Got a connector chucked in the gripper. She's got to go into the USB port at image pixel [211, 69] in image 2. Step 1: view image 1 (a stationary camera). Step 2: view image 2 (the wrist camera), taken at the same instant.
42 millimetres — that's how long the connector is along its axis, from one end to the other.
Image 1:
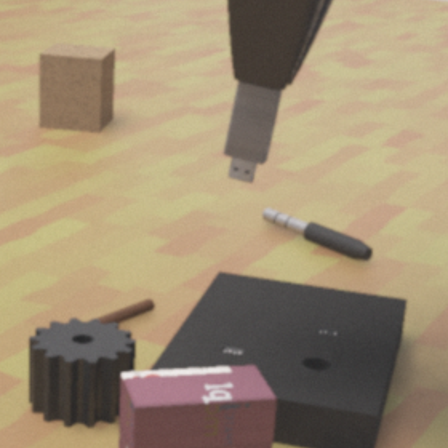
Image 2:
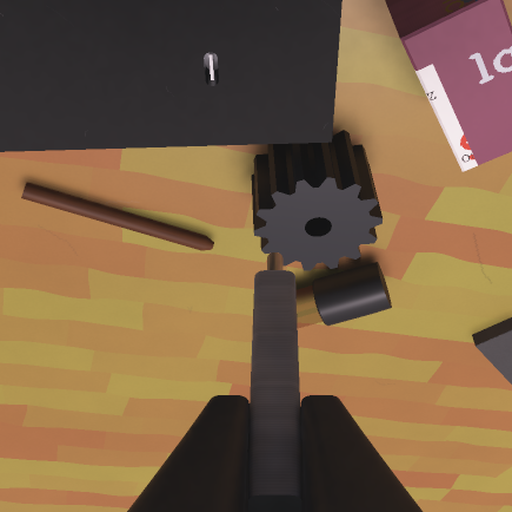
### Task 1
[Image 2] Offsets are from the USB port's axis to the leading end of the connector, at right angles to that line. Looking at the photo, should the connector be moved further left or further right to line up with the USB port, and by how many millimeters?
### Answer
Further left, 11 mm

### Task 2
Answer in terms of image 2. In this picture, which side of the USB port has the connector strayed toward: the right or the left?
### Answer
It has strayed toward the right.

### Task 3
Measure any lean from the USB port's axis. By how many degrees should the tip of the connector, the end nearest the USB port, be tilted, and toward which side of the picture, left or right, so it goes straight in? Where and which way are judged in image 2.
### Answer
3° to the left

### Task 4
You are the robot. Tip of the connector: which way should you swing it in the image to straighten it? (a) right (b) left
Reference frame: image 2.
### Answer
b

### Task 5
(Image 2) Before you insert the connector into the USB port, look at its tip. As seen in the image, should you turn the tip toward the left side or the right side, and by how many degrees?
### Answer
The left side, 3 degrees

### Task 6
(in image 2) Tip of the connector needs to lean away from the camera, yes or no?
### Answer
No

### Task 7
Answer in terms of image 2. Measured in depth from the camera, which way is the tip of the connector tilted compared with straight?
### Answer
Away from the camera
